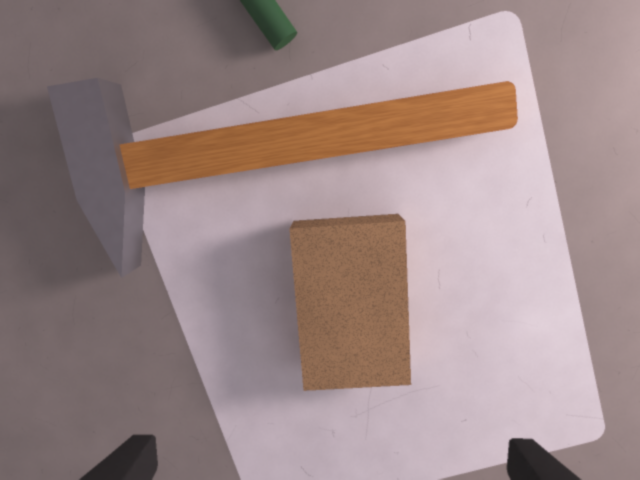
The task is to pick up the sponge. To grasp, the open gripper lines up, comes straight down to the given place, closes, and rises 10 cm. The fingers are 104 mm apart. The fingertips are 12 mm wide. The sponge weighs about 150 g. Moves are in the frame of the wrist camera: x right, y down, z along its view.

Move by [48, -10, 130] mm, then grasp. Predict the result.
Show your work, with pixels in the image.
Open fingertips: [319, 331] and [499, 331]
Their height above the table: 35 mm
Way in: clear.
Between the pads: nothing. They close 6 mm short of it.
Answer: The fingers miss it, and close on air.
